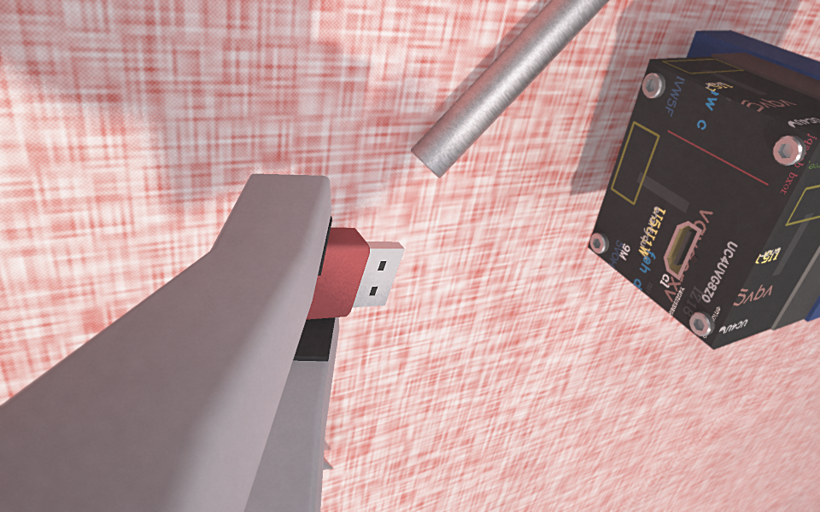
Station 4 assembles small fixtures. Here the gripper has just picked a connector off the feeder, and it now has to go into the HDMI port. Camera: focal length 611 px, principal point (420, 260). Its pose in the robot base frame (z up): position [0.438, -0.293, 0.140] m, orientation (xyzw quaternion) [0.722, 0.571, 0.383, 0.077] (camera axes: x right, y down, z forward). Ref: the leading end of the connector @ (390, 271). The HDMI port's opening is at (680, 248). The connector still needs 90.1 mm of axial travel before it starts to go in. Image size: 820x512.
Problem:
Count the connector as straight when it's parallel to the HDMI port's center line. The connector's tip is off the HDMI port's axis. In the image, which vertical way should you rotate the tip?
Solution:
Up
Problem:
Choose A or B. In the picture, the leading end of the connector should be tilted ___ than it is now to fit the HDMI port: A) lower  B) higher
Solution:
B
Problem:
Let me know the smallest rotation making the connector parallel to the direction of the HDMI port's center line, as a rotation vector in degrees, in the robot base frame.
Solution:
[2, 0, 13]
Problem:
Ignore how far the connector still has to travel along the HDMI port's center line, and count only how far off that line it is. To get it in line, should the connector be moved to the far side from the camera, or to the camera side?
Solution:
To the far side from the camera, 6 mm.
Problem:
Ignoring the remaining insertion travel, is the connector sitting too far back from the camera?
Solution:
No.
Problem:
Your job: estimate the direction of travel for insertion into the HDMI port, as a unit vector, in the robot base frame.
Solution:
[0.20, 0.98, 0.00]
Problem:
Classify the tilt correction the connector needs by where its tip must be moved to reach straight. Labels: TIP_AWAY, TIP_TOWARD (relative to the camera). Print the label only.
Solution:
TIP_TOWARD
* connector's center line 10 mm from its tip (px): (347, 272)
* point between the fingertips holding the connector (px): (298, 260)
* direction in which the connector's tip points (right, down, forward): [0.81, -0.01, 0.58]
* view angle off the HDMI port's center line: 41 deg
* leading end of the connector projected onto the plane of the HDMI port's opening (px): (688, 210)
